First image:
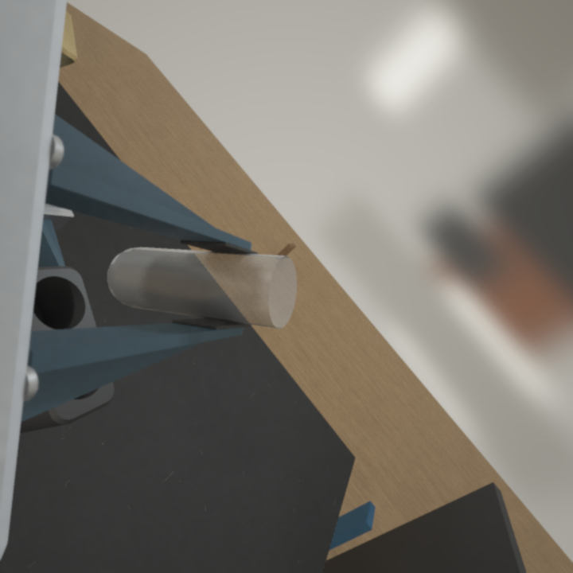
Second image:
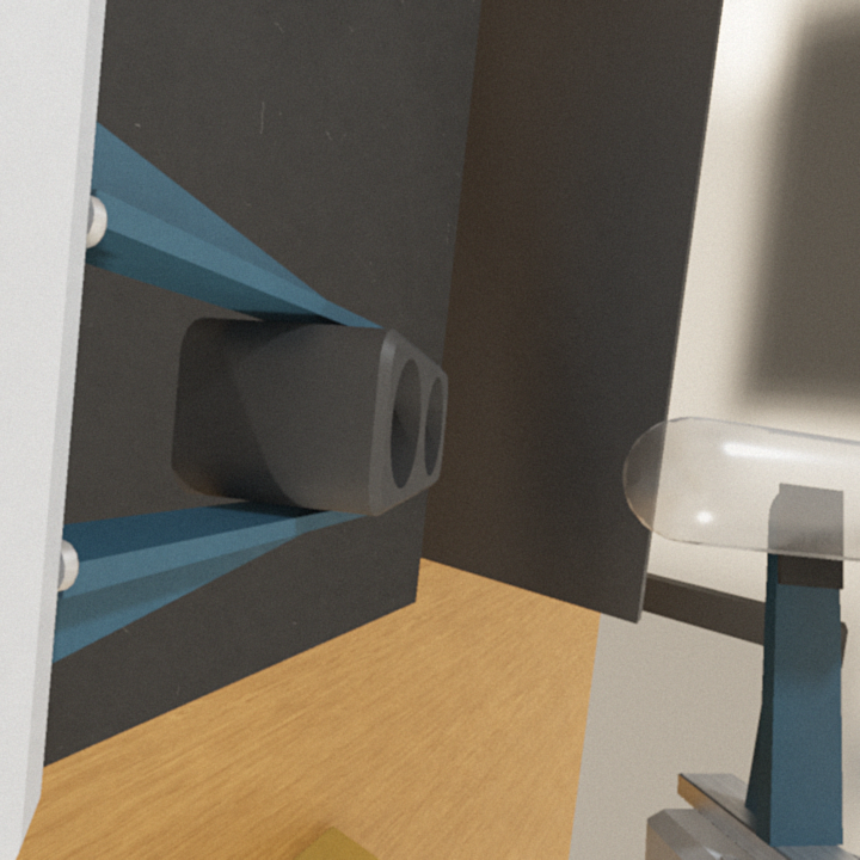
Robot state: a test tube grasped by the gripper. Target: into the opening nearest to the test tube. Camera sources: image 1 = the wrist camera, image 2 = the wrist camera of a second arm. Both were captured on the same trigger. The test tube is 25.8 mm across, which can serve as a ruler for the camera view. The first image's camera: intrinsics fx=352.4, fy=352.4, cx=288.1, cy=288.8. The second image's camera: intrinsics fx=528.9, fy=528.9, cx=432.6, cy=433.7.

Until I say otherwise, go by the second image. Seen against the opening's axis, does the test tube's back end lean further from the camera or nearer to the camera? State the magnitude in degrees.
20° further

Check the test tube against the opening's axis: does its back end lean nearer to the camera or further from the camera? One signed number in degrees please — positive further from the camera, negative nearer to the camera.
20

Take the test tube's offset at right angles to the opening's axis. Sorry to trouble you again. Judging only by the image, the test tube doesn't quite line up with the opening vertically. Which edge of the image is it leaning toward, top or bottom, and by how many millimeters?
Bottom, 5.6 mm

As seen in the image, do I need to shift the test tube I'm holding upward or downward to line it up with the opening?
upward

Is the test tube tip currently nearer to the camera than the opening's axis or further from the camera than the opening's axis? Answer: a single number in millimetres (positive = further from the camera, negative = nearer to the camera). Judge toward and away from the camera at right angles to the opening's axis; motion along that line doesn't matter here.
-1.0

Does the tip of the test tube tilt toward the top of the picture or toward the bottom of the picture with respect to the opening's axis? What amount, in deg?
2° up

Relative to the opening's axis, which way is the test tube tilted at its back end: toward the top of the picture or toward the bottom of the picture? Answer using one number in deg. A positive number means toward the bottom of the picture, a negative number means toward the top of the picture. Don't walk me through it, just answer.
2
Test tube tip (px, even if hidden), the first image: (118, 275)
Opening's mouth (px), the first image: (59, 302)
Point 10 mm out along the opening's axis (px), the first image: (73, 297)
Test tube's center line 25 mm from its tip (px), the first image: (164, 280)
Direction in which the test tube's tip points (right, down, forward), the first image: [-0.93, -0.09, 0.37]
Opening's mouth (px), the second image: (407, 423)
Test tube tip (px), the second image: (633, 472)
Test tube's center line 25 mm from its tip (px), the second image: (743, 486)
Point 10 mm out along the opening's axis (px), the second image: (453, 428)
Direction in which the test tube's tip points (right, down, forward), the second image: [-0.97, -0.13, -0.19]
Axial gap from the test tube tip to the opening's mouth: 46.5 mm
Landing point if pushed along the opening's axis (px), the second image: (404, 449)
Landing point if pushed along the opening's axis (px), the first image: (48, 302)

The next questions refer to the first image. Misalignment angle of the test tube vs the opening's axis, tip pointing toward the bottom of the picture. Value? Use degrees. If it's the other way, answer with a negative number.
-19
